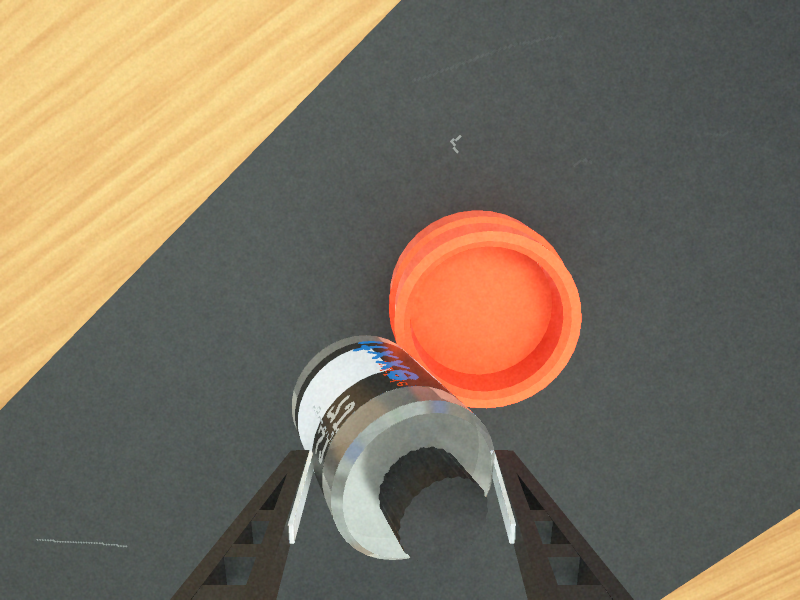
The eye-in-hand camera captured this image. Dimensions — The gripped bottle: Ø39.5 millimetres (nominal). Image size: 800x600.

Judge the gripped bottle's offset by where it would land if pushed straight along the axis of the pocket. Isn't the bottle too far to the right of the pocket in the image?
No

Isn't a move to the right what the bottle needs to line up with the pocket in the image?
Yes

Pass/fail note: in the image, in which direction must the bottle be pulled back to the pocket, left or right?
Right

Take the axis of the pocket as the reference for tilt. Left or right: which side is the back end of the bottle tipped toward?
Right

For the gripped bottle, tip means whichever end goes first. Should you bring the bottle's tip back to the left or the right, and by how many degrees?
The right, 21°

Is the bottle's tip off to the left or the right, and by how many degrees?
The left, 21°

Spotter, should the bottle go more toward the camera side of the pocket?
Yes

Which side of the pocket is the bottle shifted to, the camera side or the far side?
The far side, 16 mm.
